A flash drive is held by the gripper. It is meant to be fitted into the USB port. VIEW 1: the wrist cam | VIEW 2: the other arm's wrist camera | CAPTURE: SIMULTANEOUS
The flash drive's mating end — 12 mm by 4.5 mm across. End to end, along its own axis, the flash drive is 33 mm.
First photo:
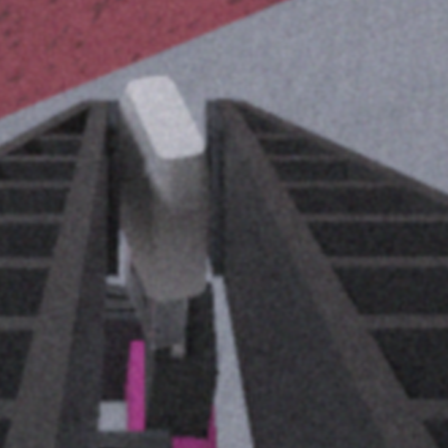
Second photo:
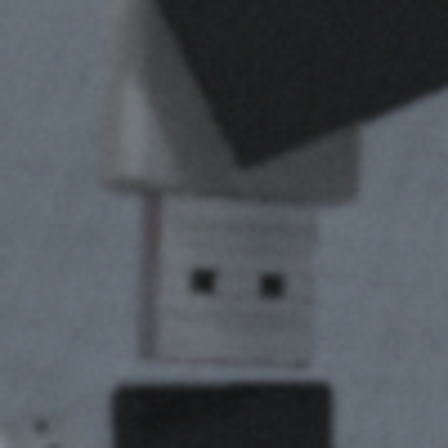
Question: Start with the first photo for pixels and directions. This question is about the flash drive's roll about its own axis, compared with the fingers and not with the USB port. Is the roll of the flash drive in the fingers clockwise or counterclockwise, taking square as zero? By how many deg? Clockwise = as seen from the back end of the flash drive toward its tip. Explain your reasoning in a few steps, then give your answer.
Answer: Across its tip, its midline runs from (137, 315) to (170, 308)
Square in the fingers, that would run from (136, 311) to (171, 312)
So it's rolled about 16° counterclockwise
Final answer: counterclockwise, 16°

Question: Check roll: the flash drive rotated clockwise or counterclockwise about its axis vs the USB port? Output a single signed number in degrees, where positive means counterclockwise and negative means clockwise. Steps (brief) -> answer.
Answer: Across its tip, its midline runs from (137, 315) to (170, 308)
Matched to the USB port, that would run from (136, 311) to (171, 312)
So it's rolled about 17° counterclockwise
Final answer: 17

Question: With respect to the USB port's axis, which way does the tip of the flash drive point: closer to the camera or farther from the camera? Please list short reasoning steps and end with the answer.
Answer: Tip at (153, 312)
30 mm back along its center line: (163, 135)
If it were straight, that would be at (178, 128)
The difference has a component of 8.6 px closer to the camera
At about 5.31 px/mm, that's 8.6 / 5.31 = 1.6 mm
Its back end leans asin(1.6 / 30) = 3° that way, so its tip points farther from the camera
Final answer: farther

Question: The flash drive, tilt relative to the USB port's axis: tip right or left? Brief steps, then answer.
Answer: Tip at (153, 312)
30 mm back along its center line: (163, 135)
If it were straight, that would be at (178, 128)
The difference has a component of 13.5 px left
At about 8.59 px/mm, that's 13.5 / 8.59 = 1.6 mm
Its back end leans asin(1.6 / 30) = 3° that way, so its tip points right
Final answer: right

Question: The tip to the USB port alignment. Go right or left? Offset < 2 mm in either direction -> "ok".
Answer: right

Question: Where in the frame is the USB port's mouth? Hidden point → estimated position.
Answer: (184, 321)

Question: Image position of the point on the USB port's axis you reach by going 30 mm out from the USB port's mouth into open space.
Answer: (212, 139)

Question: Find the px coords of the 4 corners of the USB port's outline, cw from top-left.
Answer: (164, 285), (201, 288), (206, 359), (166, 357)

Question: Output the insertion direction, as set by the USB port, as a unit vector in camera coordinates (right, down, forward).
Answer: [-0.09, 0.83, 0.54]

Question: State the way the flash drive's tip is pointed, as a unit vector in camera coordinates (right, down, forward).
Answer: [-0.03, 0.81, 0.59]

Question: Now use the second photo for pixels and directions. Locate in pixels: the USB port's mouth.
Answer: (219, 385)

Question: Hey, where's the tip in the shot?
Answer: (223, 363)

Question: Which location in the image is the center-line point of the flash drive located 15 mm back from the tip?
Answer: (231, 156)

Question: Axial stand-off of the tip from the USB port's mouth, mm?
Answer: 1.3 mm

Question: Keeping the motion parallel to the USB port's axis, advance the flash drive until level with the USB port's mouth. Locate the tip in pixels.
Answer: (223, 381)

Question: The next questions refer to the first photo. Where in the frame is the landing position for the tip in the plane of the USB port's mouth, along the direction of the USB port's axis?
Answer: (152, 319)

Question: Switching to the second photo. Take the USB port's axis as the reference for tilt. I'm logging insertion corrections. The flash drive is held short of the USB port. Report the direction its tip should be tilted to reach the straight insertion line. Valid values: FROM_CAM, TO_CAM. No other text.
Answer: TO_CAM

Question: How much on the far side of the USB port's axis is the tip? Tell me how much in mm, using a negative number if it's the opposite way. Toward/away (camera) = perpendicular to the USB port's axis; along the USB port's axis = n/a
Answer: -4.2

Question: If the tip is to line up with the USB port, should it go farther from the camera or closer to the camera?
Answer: farther
